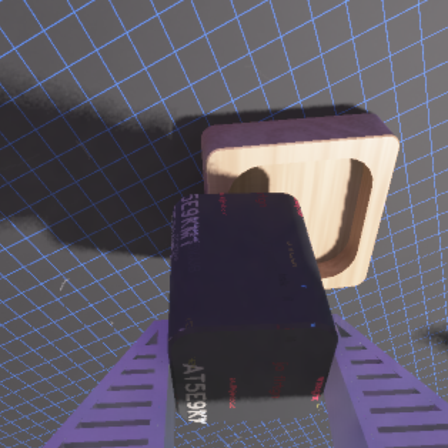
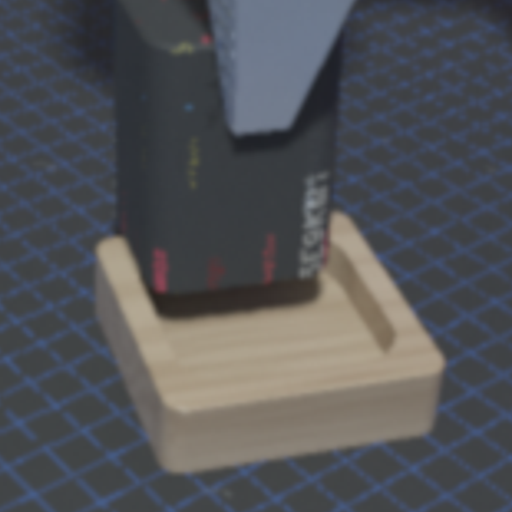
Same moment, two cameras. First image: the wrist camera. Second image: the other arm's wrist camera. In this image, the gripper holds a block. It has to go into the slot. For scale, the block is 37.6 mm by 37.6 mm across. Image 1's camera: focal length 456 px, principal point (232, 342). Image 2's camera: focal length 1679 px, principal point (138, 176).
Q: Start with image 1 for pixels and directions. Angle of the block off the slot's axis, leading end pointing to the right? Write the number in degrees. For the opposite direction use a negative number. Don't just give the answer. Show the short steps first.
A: Leading end at (236, 246)
50 mm back along its center line: (250, 374)
If it were straight, that would be at (266, 370)
The difference has a component of 16.0 px to the left
At about 4.14 px/mm, that's 16.0 / 4.14 = 3.9 mm
Its rear end leans asin(3.9 / 50) = 4° that way, so its leading end points to the right
Answer: 4
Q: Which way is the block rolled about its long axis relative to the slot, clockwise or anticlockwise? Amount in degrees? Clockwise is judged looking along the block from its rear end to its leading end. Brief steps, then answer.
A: Across its leading end, its midline runs from (178, 247) to (292, 244)
Matched to the slot, that would run from (178, 249) to (293, 243)
So it's rolled about 2° clockwise
Answer: Clockwise, 2°
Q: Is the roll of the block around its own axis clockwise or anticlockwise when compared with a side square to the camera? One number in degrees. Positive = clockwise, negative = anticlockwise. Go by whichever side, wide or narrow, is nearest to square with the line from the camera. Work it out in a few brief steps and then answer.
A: Across its leading end, its midline runs from (178, 247) to (292, 244)
Square to the camera, that would run from (179, 252) to (293, 239)
So it's rolled about 6° clockwise
Answer: 6
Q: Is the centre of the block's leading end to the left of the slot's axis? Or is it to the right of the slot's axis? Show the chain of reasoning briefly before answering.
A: Leading end at (236, 246), slot at (297, 228)
Gap along the axis ≈ 1.8 mm
Pushed straight in, it lands at (235, 242)
Its miss has a component of 63.3 px to the left
Scale that way ≈ 3.22 px/mm
Offset = 63.3 / 3.22 = 19.7 mm
Answer: Left
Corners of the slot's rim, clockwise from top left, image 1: (226, 168), (379, 155), (352, 275), (229, 288)
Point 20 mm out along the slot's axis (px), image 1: (313, 268)
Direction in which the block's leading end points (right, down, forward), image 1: [-0.07, -0.76, 0.65]
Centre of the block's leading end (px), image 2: (218, 239)
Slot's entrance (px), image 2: (263, 301)
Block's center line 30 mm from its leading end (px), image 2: (222, 105)
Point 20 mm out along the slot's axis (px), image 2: (272, 215)
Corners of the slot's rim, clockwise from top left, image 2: (125, 251), (328, 226), (412, 355), (189, 388)
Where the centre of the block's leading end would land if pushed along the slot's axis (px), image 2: (218, 246)
